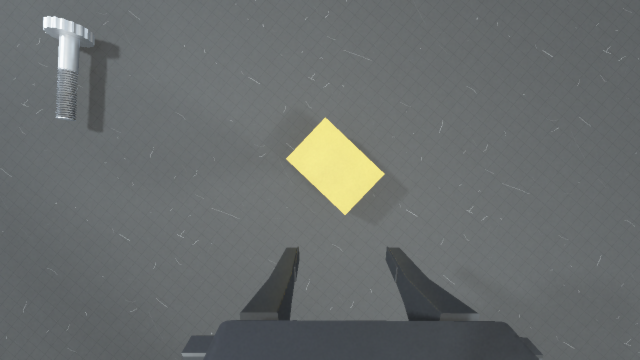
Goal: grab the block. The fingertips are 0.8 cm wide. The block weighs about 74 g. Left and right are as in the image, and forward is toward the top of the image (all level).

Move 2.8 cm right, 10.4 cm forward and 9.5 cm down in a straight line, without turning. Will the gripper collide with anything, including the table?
Yes.
